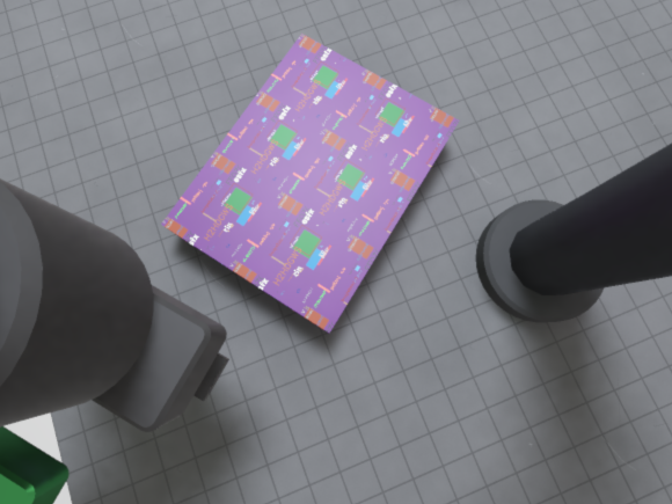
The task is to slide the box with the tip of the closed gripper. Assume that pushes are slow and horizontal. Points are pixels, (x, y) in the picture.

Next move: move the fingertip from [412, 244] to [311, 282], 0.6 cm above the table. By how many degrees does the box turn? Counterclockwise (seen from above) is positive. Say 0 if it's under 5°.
-22
